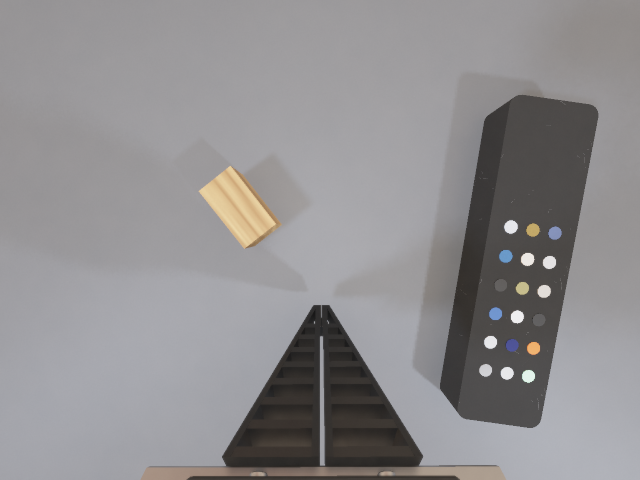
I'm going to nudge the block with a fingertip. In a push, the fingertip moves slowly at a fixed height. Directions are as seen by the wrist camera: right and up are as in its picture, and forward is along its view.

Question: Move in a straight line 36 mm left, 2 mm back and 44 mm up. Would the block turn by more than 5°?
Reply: No
